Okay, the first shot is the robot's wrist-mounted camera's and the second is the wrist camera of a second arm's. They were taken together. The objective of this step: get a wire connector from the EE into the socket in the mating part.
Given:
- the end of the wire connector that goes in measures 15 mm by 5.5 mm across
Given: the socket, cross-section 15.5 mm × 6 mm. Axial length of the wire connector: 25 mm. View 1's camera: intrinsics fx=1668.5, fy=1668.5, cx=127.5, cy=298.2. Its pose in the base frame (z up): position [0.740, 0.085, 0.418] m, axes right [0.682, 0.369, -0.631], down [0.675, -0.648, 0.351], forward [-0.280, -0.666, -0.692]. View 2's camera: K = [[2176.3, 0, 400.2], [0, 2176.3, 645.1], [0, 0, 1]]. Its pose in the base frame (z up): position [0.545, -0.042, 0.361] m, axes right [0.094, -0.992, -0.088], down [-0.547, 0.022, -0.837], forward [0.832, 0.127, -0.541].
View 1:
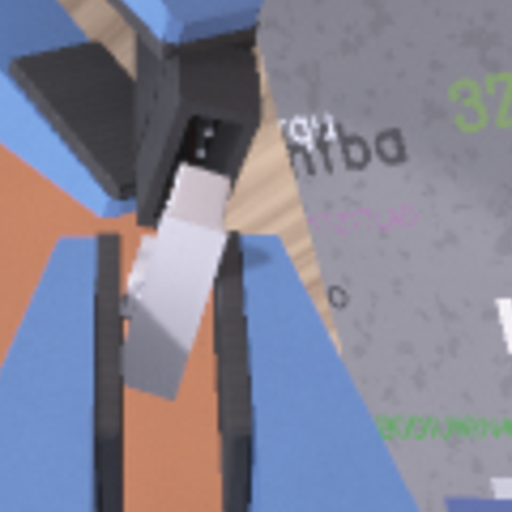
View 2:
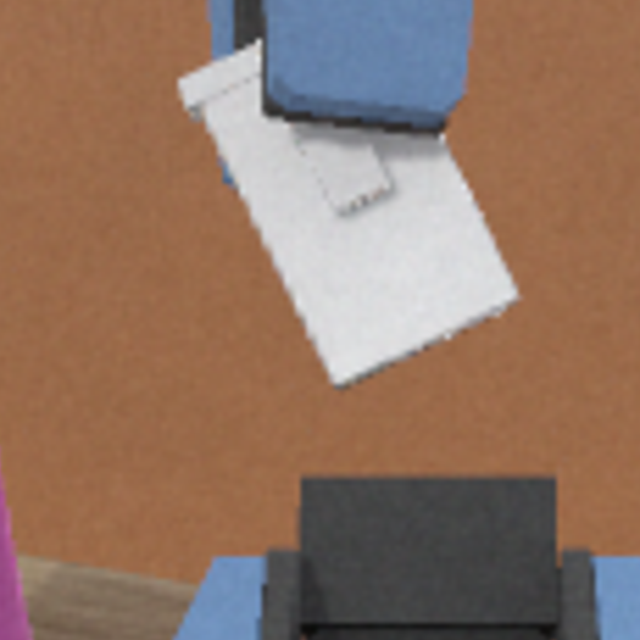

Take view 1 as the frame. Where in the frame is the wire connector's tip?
(186, 237)
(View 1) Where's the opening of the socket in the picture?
(197, 173)
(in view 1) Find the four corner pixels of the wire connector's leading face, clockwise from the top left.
(181, 162), (232, 178), (190, 311), (140, 296)
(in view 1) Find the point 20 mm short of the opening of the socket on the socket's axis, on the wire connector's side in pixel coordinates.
(204, 306)
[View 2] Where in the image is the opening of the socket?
(427, 489)
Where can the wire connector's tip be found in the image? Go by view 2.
(427, 346)
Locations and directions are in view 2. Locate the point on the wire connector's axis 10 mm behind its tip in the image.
(368, 224)
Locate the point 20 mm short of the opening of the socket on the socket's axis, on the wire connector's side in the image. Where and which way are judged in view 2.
(426, 232)
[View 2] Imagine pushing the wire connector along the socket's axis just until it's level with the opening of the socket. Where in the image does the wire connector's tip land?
(428, 484)
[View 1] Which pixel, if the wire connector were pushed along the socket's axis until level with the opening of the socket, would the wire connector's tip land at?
(183, 170)
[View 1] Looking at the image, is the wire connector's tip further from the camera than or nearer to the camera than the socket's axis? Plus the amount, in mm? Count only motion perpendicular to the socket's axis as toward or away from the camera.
nearer, 0.4 mm
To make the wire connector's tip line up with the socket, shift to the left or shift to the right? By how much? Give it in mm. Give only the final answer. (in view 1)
right, 1.5 mm
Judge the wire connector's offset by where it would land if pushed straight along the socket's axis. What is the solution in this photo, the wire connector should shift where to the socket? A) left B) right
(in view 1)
B
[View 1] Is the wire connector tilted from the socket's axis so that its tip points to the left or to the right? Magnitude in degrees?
right, 4°
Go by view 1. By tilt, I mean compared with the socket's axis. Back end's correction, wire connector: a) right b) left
a
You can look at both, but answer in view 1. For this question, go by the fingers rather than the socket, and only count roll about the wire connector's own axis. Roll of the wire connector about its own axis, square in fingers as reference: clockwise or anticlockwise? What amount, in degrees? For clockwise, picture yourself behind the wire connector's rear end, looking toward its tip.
clockwise, 17°
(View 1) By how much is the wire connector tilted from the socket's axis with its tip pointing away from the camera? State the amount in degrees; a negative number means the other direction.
29
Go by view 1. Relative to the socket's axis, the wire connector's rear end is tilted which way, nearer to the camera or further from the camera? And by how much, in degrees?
nearer, 29°
